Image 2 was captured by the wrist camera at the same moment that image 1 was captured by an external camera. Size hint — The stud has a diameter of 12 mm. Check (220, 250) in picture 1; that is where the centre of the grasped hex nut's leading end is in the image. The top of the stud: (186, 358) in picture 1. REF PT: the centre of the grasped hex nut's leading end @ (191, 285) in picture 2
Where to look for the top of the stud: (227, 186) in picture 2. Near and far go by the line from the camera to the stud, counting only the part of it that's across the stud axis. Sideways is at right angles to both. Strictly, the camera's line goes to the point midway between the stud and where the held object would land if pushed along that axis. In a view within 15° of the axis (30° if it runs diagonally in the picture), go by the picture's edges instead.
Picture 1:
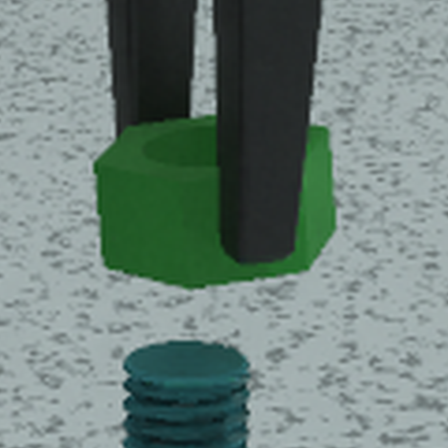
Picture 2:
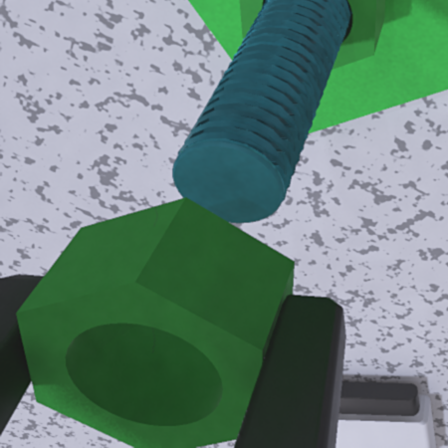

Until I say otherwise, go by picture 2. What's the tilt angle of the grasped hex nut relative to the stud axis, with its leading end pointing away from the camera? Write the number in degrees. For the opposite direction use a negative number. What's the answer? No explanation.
5
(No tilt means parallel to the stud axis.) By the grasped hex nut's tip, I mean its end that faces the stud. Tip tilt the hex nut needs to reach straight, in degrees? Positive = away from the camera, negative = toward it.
-5°
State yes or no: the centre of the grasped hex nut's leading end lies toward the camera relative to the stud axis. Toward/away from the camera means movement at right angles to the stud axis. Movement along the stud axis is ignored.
No
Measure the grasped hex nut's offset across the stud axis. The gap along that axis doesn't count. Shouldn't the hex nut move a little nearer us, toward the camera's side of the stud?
Yes
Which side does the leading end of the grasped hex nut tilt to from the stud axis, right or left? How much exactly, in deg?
Right, 2°
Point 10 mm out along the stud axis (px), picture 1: (187, 255)
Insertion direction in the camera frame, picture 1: [-0.01, 0.96, 0.29]
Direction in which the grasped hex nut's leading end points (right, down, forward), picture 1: [0.08, 0.94, 0.32]
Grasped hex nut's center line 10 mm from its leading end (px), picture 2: (145, 375)
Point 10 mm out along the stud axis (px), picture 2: (191, 262)
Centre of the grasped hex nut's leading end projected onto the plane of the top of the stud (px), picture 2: (227, 207)
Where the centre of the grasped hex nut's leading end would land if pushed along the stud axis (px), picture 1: (219, 356)
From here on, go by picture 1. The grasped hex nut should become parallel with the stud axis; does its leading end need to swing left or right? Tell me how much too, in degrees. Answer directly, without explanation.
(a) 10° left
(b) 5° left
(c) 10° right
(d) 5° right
b
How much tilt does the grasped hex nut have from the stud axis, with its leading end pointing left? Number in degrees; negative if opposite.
-5
